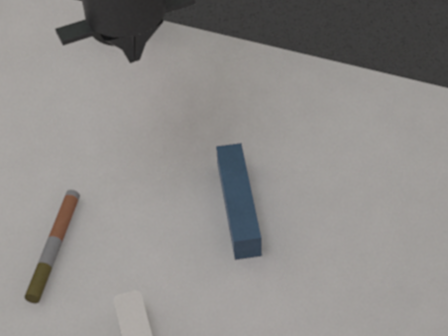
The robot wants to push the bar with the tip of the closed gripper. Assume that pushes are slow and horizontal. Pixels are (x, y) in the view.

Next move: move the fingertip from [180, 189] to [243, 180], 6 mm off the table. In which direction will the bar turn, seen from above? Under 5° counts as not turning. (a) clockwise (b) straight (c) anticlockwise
a
